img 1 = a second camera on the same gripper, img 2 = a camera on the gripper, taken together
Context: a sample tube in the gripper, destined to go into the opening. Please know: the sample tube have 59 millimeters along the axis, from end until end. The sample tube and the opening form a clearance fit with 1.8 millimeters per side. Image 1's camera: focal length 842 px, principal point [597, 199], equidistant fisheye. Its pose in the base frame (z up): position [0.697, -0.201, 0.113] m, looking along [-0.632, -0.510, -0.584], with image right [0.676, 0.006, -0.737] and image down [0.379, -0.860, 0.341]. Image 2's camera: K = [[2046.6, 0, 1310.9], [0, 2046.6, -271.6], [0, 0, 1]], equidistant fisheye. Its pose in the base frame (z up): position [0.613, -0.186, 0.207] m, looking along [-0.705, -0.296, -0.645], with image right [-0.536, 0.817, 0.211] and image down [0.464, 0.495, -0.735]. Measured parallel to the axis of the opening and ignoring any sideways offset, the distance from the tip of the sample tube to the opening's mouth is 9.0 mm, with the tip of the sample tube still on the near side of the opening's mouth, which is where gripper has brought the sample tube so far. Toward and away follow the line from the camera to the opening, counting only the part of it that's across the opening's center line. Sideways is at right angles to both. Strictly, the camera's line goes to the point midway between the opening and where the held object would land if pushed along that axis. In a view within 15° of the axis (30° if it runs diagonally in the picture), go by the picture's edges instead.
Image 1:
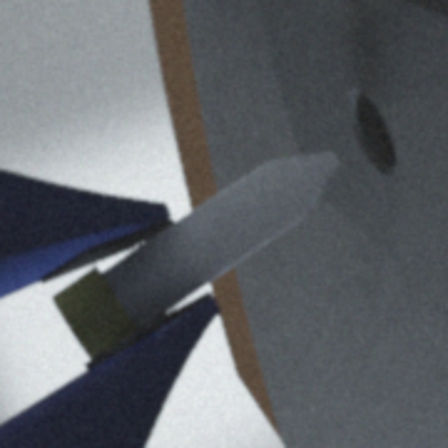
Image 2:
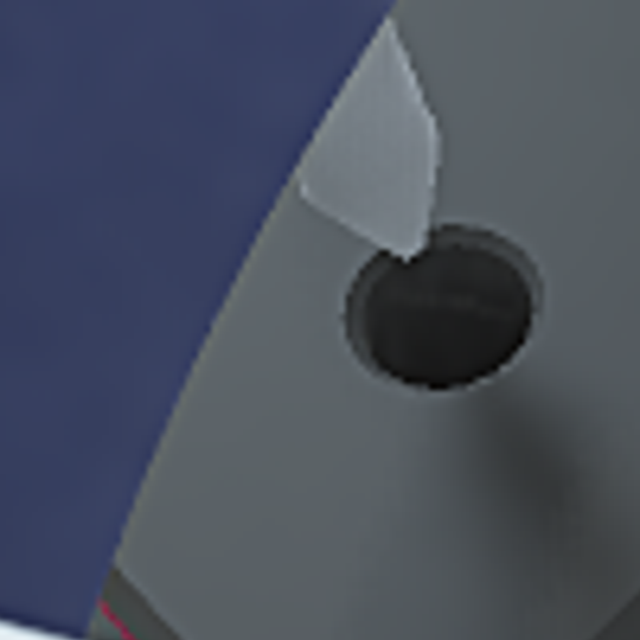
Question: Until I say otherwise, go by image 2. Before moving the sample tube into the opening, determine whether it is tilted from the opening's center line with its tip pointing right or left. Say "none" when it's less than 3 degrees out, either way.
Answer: right

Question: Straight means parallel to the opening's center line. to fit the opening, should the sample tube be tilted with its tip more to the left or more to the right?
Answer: left
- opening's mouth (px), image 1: [370, 132]
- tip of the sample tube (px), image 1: [334, 158]
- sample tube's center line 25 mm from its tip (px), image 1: [226, 229]
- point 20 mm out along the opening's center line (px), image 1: [281, 177]
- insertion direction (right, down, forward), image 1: [0.73, -0.44, 0.52]
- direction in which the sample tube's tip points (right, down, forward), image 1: [0.68, -0.53, 0.51]
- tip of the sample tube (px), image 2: [408, 243]
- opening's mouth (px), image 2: [443, 306]
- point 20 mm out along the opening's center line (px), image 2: [397, 162]
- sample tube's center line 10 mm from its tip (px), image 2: [372, 168]
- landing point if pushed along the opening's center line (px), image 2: [429, 305]
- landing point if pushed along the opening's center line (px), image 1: [374, 139]
